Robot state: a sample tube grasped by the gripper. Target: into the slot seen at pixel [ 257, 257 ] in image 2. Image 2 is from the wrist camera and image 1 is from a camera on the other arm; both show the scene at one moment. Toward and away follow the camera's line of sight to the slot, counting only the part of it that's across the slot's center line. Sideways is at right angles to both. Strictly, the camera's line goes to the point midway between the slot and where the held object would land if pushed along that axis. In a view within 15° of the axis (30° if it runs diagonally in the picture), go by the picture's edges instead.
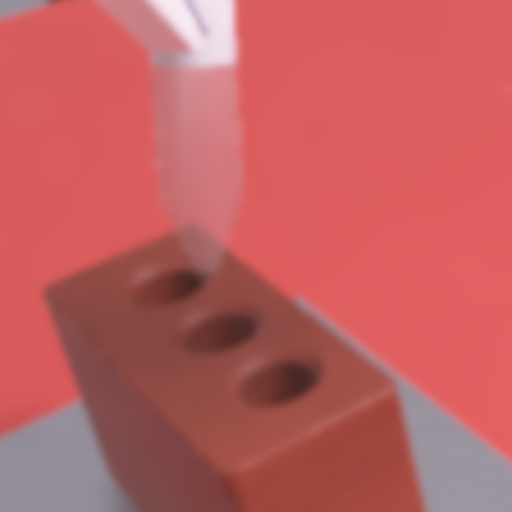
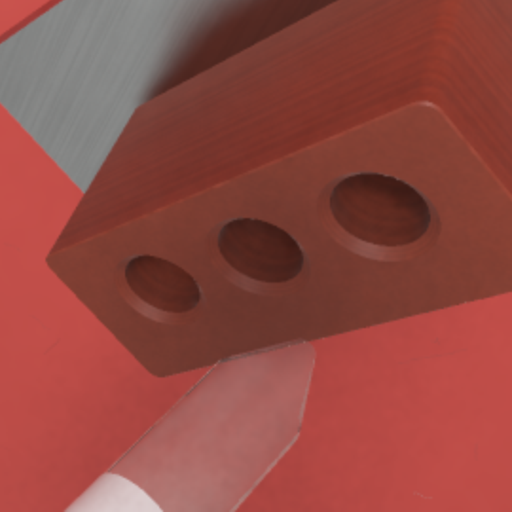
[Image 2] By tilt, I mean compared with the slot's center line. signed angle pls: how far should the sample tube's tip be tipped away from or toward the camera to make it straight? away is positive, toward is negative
-2°
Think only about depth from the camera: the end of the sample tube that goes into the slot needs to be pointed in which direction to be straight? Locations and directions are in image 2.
Toward the camera
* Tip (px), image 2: (305, 348)
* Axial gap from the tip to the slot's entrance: 20.1 mm
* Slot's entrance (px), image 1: (217, 327)
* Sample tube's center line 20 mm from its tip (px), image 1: (199, 157)
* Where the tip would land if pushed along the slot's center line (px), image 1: (234, 363)
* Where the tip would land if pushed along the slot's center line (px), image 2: (334, 249)
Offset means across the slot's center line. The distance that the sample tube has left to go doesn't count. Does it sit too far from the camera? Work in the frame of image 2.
No.
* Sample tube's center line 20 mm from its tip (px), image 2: (221, 437)
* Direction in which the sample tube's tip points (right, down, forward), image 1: [-0.01, 0.97, 0.24]
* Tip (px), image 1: (207, 270)
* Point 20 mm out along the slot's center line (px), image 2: (221, 351)
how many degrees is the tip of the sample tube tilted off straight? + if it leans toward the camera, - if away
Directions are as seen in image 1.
+16°
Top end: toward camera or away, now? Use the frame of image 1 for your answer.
away
